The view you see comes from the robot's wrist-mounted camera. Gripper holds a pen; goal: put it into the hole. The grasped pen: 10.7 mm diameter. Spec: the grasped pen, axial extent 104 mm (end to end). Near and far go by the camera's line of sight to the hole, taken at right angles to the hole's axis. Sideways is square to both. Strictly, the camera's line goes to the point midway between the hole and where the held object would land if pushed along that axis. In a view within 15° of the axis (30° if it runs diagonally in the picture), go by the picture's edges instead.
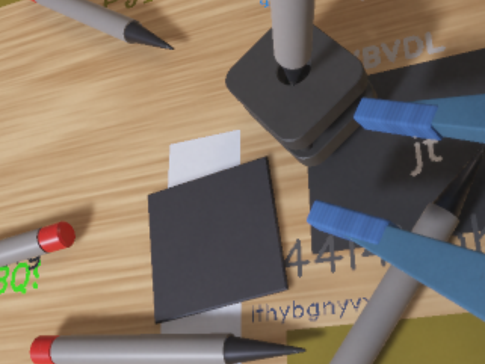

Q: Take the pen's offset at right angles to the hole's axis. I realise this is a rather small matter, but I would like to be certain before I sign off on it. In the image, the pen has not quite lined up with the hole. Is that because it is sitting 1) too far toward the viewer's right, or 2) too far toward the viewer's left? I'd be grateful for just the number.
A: 2
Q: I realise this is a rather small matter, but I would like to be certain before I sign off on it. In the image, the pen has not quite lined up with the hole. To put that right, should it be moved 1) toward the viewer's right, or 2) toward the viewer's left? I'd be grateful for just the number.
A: 1
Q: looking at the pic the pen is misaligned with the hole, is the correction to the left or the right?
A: to the right
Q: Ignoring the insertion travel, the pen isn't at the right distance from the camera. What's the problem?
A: It's too close to the camera.
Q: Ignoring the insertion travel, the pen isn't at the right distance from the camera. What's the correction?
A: Move it farther from the camera.
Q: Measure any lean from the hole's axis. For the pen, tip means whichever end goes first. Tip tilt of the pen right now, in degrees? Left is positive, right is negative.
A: +12°
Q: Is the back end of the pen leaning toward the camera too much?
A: Yes
